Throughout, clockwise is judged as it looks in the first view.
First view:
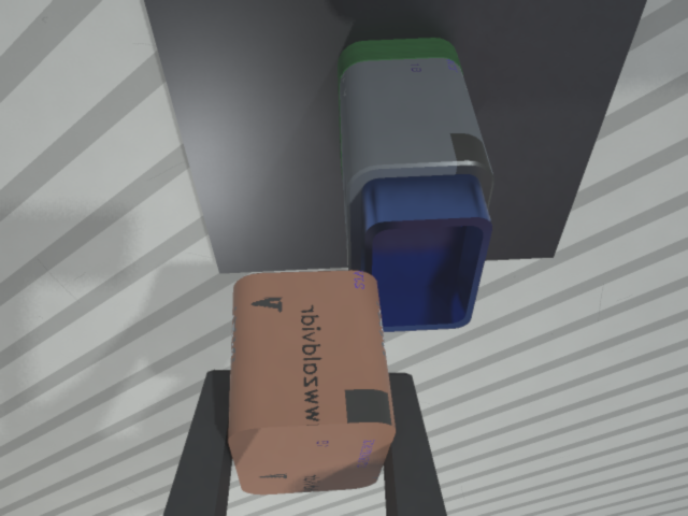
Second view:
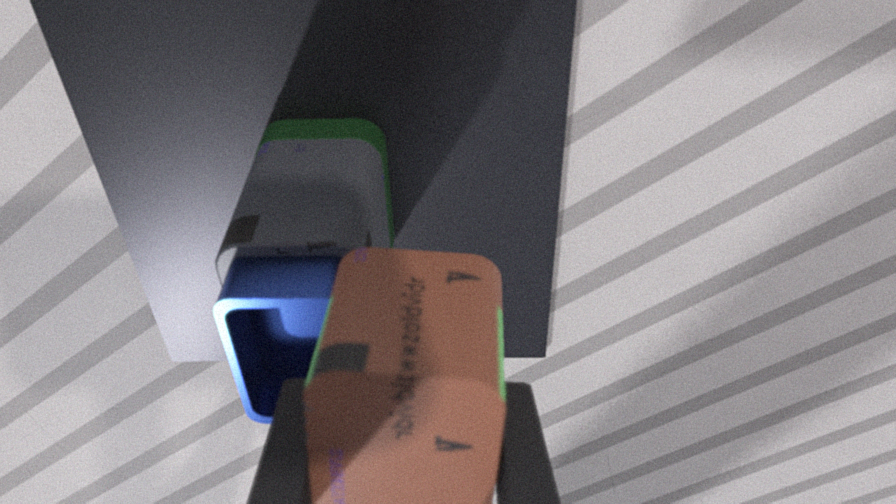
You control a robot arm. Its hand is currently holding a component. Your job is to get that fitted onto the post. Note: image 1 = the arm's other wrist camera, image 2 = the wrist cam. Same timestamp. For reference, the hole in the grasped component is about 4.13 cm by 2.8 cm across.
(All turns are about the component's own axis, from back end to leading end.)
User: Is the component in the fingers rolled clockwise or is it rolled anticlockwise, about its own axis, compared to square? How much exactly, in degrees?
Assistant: 0 degrees
